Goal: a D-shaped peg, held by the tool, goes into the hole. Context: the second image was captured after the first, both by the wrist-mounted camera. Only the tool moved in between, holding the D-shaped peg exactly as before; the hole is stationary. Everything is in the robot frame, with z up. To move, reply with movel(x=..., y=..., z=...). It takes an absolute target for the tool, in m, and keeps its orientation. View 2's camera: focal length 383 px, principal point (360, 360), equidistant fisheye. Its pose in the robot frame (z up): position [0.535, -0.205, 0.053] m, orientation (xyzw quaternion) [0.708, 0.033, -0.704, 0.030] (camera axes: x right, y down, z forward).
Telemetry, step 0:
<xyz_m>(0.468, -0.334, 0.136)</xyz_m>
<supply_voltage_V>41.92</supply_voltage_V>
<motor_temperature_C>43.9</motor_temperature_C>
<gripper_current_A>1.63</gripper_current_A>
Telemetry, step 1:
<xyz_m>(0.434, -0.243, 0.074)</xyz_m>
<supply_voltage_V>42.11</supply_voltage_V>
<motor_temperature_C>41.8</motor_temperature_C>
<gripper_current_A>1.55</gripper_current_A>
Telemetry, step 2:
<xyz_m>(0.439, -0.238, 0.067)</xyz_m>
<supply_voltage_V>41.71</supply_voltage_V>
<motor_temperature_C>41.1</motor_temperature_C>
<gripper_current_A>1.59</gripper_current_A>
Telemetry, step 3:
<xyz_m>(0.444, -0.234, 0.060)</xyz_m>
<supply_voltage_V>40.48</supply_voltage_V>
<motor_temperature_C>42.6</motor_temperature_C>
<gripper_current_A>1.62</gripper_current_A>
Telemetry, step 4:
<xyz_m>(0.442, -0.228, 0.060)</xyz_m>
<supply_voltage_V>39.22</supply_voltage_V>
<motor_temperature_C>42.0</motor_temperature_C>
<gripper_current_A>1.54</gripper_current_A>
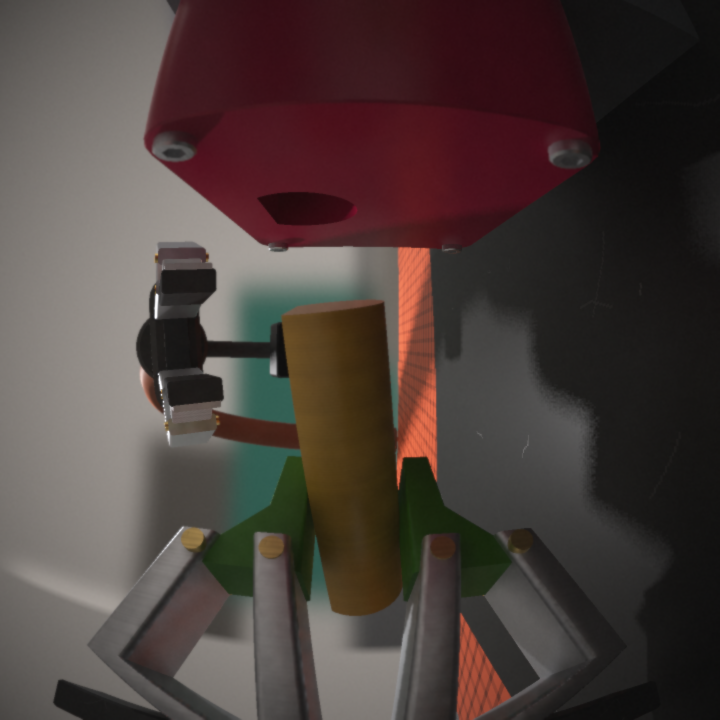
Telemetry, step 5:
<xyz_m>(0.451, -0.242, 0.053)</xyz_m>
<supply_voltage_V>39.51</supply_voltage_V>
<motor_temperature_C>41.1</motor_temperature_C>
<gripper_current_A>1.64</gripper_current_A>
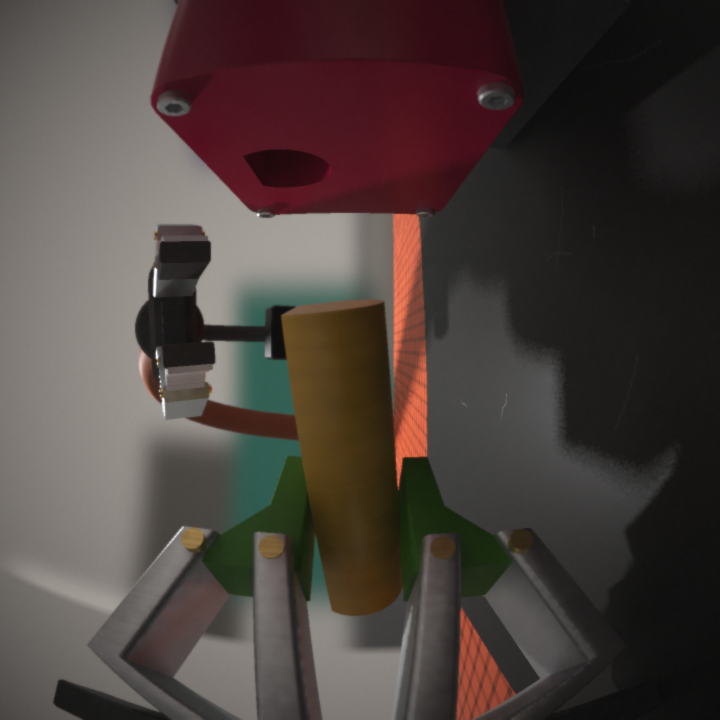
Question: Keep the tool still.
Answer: movel(x=0.451, y=-0.242, z=0.053)
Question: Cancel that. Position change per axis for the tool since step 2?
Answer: (0.012, -0.004, -0.014)
